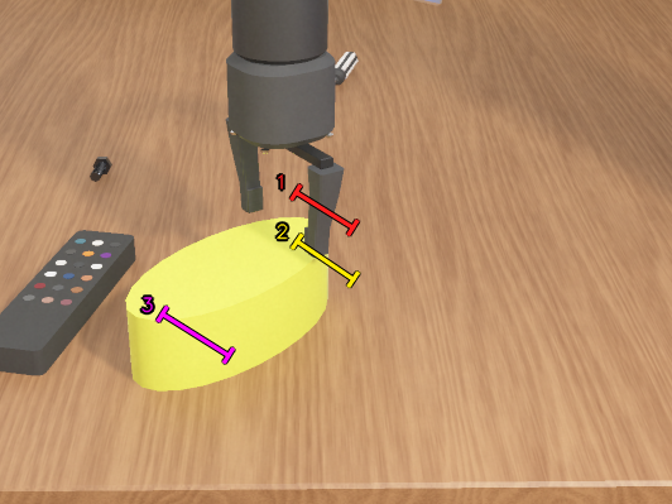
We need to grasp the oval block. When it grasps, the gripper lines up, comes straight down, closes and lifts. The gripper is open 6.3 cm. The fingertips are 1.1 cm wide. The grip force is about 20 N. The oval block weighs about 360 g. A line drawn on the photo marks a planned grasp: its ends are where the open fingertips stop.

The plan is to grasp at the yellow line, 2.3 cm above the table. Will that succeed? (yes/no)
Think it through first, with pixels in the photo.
Open fingertips: (297, 241) and (353, 279)
Way in: clear.
The fingers overlap it by 2.2 cm from their tips.
They meet a corner or a slope.
That's too steep for friction to hold.
Answer: no
